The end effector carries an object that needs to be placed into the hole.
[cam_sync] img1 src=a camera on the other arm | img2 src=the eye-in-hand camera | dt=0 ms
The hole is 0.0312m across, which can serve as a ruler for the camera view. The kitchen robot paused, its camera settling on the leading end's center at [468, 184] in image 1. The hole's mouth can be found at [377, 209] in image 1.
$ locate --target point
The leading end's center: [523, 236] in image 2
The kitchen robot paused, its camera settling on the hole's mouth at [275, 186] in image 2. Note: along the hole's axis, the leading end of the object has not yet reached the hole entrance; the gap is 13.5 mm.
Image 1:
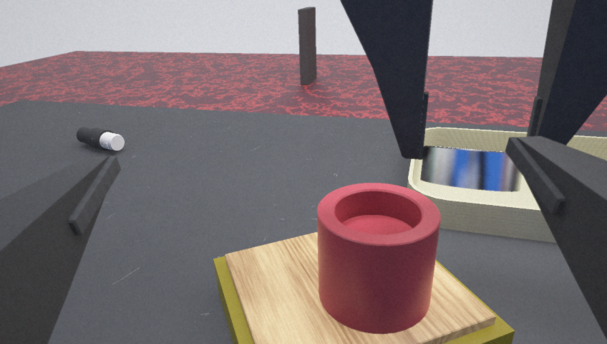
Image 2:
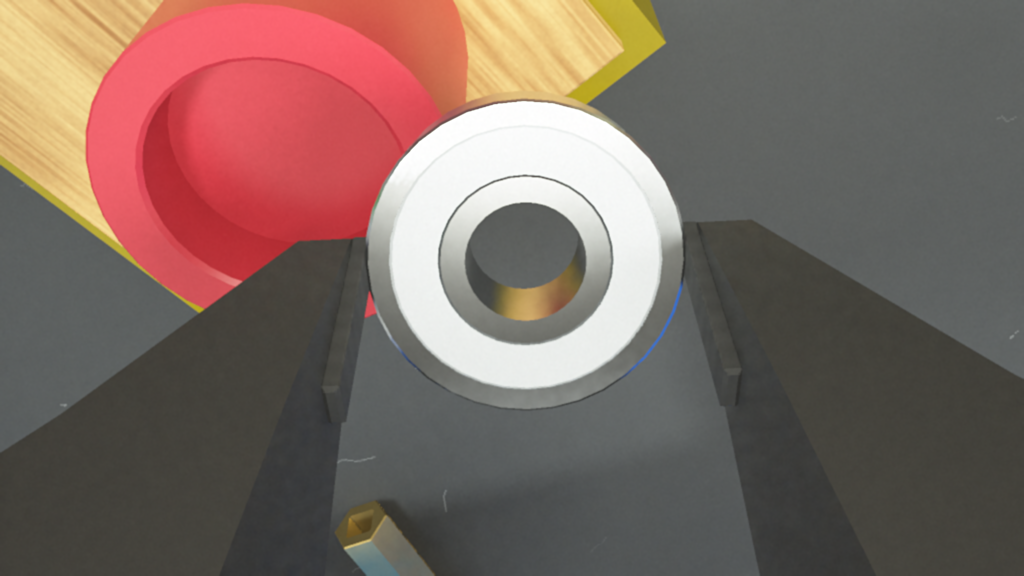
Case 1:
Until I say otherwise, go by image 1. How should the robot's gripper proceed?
Tilt the object's rear end 21 deg to the near side, pivoting on its leading end. Move the object 29.1 mm left. Then slide it straight in.
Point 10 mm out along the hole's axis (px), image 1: [378, 184]
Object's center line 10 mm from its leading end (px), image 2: [525, 258]
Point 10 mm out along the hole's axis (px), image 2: [259, 232]
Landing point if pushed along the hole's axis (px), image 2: [520, 173]
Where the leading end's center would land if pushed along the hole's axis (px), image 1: [462, 219]
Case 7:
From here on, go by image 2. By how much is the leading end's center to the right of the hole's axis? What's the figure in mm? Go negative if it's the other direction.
28.1
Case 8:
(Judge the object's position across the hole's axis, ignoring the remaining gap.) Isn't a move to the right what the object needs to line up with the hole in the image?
No
